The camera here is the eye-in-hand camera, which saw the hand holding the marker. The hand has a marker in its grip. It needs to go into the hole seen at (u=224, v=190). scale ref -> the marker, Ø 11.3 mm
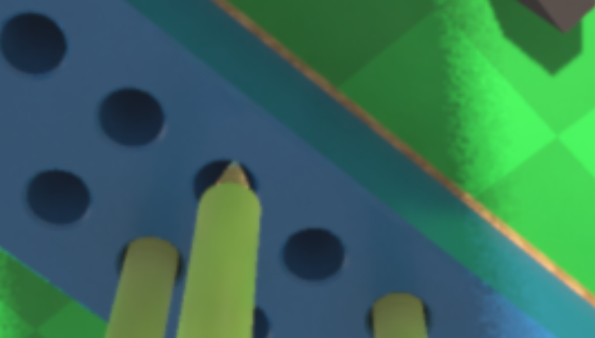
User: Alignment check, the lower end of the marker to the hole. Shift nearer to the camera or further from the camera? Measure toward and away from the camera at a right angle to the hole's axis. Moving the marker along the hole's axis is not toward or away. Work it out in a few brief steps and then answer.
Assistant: Leading end at (235, 163), hole at (224, 190)
Gap along the axis ≈ 10.9 mm
Pushed straight in, it lands at (238, 137)
Its miss has a component of 54.4 px nearer to the camera
Scale that way ≈ 4.21 px/mm
Offset = 54.4 / 4.21 = 12.9 mm
So: further

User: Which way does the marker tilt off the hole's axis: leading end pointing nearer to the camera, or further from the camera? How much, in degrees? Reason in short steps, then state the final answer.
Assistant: If it were straight, the marker would be seen about 30° from end-on
It's seen about 30° from end-on
Its rear end leans 30 - 30 = 0°
So: 0°

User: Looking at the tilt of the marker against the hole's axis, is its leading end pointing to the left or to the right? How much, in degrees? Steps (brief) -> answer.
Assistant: Leading end at (235, 163)
50 mm back along its center line: (216, 322)
If it were straight, that would be at (216, 322)
The difference has a component of 0.0 px to the right
At about 6.42 px/mm, that's 0.0 / 6.42 = 0.0 mm
Its rear end leans asin(0.0 / 50) = 0° that way
So: 0°
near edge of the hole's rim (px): (228, 162)
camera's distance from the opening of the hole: 23.9 cm
